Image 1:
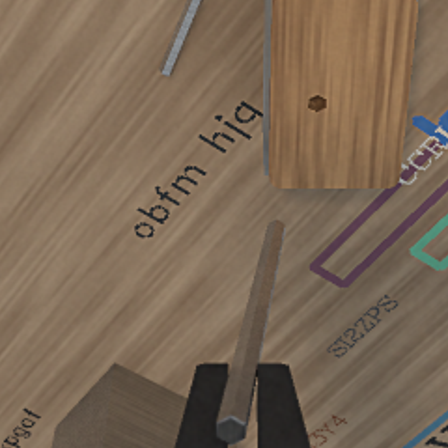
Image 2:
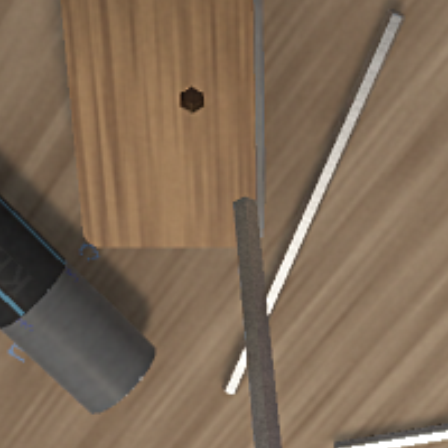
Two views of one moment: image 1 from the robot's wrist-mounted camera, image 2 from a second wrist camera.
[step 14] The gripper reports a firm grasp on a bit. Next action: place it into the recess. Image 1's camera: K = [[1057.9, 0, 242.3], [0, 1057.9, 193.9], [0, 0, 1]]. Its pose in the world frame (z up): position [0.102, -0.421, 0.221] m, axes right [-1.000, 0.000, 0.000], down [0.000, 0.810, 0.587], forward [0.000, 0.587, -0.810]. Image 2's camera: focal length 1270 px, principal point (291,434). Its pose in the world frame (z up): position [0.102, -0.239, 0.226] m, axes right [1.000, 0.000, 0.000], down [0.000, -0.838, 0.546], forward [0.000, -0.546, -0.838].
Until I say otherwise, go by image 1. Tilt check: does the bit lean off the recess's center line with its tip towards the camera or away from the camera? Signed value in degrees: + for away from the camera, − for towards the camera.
23
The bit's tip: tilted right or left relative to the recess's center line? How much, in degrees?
Right, 3°
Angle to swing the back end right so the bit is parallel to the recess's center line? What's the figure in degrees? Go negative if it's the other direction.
3
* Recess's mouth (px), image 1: (317,104)
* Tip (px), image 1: (276,228)
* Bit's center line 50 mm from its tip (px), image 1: (254,324)
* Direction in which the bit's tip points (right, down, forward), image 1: [0.09, -0.23, 0.97]
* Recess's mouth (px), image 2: (191,100)
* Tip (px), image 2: (244,204)
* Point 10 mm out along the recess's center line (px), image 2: (187,121)
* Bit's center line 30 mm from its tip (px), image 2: (262,389)
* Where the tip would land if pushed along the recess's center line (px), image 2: (253,98)
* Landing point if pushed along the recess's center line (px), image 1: (271,105)
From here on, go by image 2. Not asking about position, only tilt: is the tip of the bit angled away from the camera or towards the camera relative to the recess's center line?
Towards
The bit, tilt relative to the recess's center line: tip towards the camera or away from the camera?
Towards
